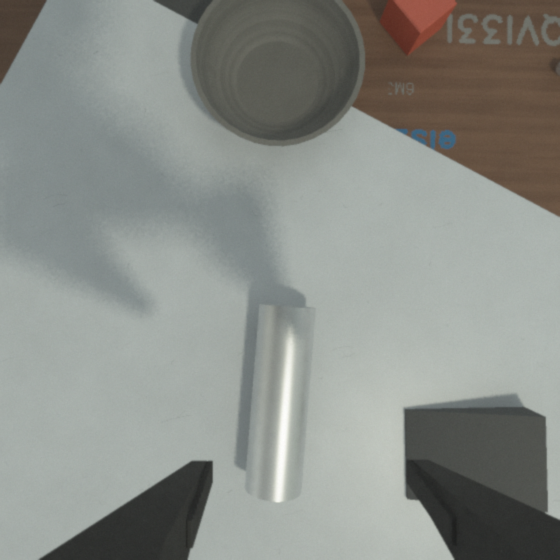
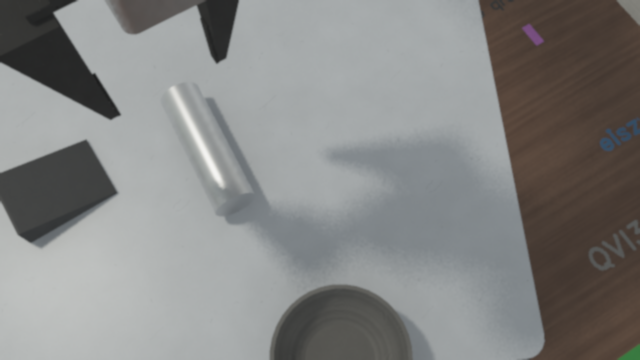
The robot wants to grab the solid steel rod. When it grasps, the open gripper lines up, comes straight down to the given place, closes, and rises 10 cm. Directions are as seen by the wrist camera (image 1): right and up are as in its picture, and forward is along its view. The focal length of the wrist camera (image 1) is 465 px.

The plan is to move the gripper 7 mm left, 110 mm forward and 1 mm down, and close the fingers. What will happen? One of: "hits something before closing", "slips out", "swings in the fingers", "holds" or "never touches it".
holds

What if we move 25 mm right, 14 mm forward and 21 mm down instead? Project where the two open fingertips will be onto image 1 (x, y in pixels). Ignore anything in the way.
(283, 511) and (460, 510)

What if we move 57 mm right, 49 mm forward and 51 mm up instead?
(354, 314) and (500, 314)

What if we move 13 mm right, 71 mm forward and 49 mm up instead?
(259, 314) and (393, 314)

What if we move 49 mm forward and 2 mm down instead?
(228, 430) and (376, 430)

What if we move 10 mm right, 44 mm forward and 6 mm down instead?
(249, 444) and (400, 444)

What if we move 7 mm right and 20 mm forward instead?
(238, 450) and (410, 449)

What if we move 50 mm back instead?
(183, 556) and (460, 554)
